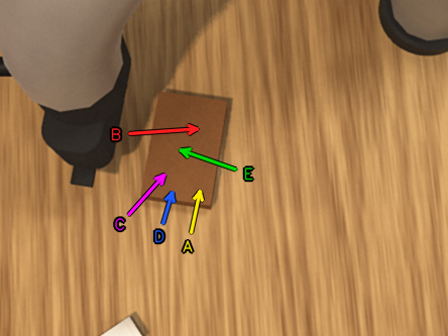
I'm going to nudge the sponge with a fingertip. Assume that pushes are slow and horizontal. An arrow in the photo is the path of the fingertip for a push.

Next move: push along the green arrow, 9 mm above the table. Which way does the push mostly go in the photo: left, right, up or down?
left

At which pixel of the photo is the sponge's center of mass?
(185, 150)

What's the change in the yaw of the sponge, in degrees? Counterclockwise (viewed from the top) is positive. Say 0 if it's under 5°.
0
